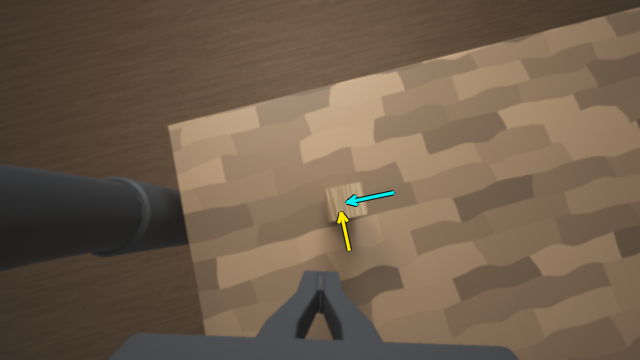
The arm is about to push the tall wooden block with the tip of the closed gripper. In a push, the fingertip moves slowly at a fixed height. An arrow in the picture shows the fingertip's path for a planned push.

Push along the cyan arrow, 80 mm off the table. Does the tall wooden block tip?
Yes.

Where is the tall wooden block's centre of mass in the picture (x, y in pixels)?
(342, 205)
